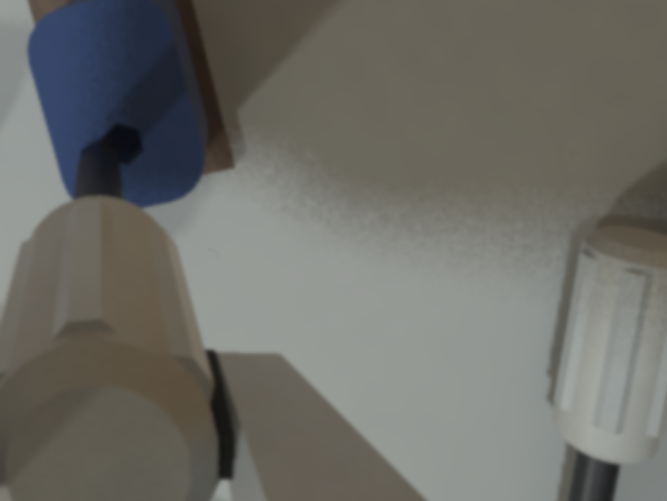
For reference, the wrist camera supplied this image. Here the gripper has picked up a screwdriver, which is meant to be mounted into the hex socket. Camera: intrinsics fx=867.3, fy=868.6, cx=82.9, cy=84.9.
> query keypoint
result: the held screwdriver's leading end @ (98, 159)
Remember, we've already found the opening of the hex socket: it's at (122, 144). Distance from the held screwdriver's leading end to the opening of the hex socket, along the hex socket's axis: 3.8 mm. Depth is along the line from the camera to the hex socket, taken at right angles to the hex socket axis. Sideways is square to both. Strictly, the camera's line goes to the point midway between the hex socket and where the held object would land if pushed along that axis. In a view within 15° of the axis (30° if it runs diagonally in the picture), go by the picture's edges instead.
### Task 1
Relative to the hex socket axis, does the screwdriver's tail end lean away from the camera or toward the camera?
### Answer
Toward
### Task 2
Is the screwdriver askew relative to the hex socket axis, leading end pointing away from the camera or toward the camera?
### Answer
Away
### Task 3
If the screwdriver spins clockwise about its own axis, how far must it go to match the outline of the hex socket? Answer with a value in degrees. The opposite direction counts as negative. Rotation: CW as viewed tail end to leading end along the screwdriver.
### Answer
-16.4
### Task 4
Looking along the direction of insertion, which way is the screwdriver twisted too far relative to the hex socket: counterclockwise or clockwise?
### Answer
clockwise
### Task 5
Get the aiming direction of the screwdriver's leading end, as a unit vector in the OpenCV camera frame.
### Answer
[0.02, -0.15, 0.99]
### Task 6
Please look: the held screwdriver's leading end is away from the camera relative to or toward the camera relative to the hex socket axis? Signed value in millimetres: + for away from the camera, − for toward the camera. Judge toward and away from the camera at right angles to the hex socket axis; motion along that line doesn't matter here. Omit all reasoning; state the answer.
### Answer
5.0
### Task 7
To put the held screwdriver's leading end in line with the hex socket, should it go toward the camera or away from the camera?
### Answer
Toward
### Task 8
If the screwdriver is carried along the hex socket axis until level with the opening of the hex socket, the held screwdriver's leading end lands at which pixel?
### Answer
(100, 155)
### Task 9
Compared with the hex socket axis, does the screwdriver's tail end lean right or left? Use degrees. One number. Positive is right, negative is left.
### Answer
6.6
